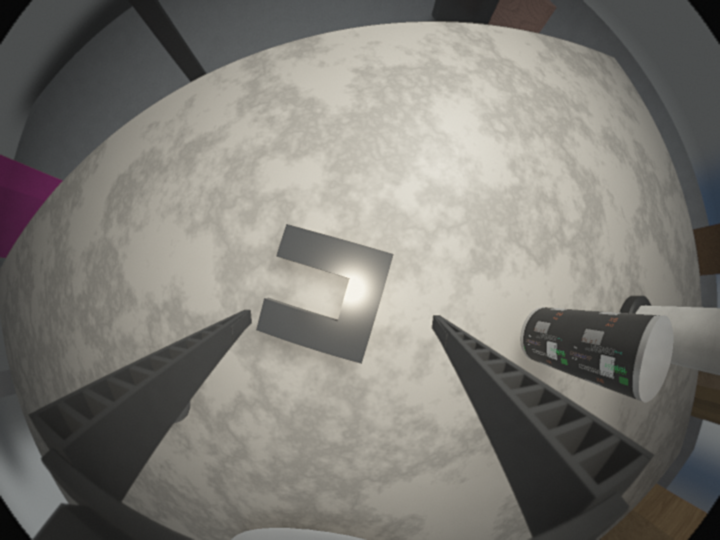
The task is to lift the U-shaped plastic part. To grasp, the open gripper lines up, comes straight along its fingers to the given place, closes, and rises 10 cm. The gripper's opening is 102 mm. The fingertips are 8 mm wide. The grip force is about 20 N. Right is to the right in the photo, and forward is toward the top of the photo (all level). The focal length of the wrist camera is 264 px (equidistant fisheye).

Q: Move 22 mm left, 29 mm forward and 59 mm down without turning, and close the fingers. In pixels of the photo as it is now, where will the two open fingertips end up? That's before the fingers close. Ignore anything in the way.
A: (255, 271) and (382, 274)

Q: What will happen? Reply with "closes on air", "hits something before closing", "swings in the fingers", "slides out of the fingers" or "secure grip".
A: hits something before closing

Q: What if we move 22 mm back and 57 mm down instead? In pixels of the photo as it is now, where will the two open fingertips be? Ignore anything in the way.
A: (280, 336) and (411, 340)

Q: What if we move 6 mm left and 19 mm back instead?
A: (243, 347) and (421, 354)

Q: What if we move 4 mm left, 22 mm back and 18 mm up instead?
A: (233, 360) and (431, 369)

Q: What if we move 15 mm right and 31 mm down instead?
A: (289, 312) and (440, 315)

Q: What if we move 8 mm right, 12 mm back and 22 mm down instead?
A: (276, 331) and (433, 335)

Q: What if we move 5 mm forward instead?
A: (251, 308) and (432, 313)

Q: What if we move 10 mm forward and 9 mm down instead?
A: (256, 298) and (428, 302)

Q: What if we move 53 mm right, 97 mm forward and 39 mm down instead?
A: (347, 177) and (477, 186)
